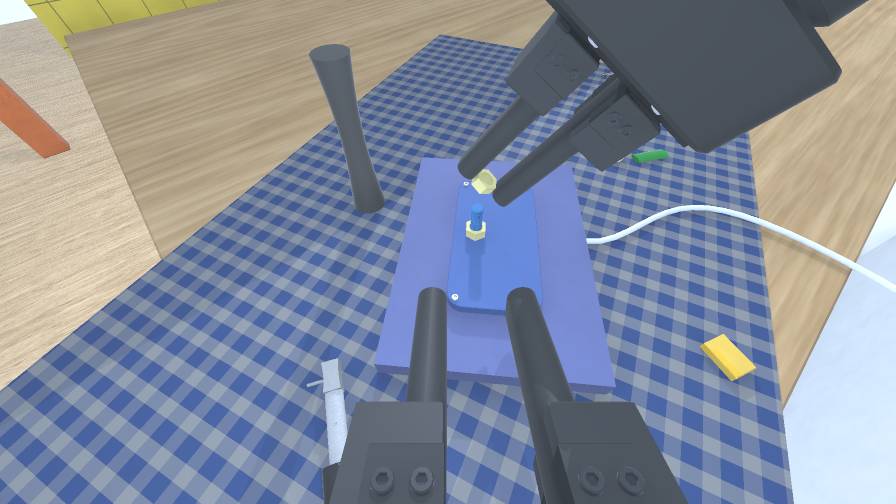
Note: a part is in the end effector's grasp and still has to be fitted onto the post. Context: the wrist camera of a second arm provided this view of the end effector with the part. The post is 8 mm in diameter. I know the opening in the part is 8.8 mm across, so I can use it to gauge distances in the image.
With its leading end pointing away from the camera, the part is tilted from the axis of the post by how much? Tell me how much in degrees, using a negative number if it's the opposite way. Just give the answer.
6
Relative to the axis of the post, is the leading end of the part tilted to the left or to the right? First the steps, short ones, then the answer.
Leading end at (480, 185)
10 mm back along its center line: (491, 175)
If it were straight, that would be at (481, 171)
The difference has a component of 9.8 px to the right
At about 1.76 px/mm, that's 9.8 / 1.76 = 5.6 mm
Its back end leans asin(5.6 / 10) = 34° that way, so its leading end points to the left
Answer: left
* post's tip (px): (477, 207)
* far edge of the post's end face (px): (477, 203)
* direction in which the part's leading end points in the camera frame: [-0.53, 0.40, 0.75]
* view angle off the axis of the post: 45°
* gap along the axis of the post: 16.6 mm
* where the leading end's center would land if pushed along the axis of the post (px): (478, 205)
